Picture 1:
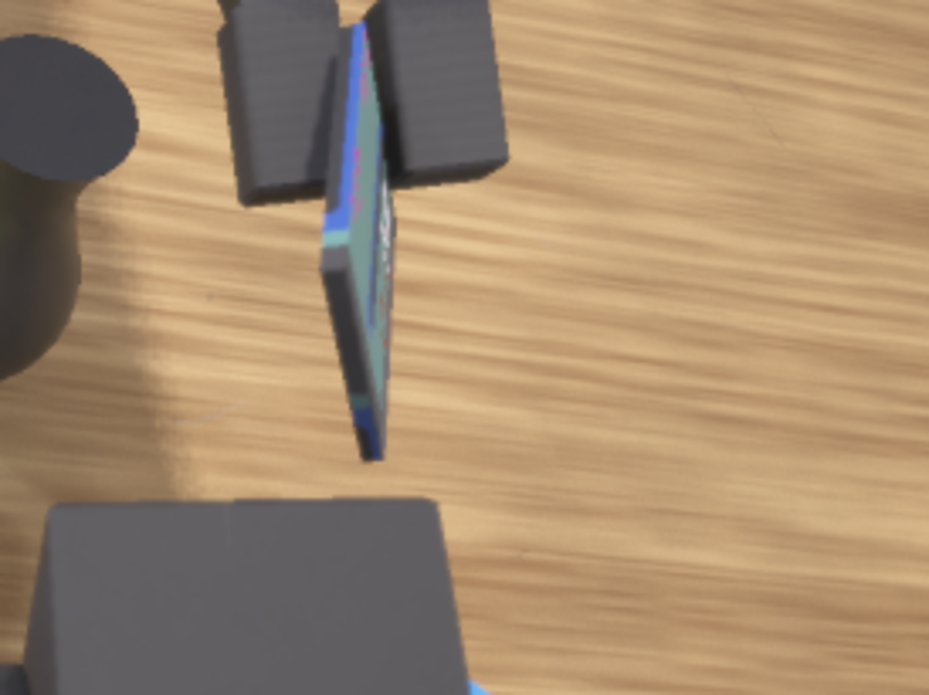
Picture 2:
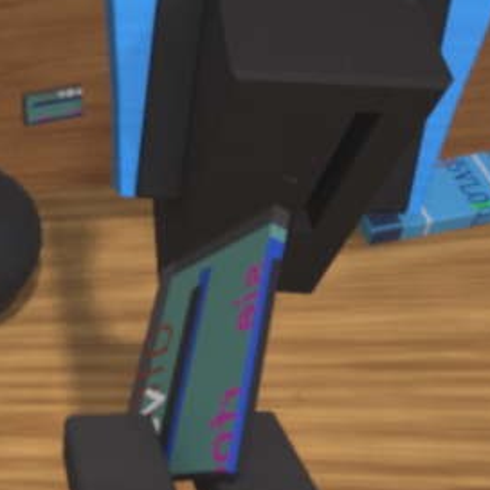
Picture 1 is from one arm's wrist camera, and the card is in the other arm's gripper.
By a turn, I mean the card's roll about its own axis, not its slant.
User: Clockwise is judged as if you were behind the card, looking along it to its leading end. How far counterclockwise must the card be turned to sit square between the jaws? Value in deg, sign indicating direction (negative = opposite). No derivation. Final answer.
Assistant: 19
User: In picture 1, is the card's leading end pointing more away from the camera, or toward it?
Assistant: toward
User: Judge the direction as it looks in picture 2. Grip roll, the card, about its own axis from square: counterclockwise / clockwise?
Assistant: clockwise
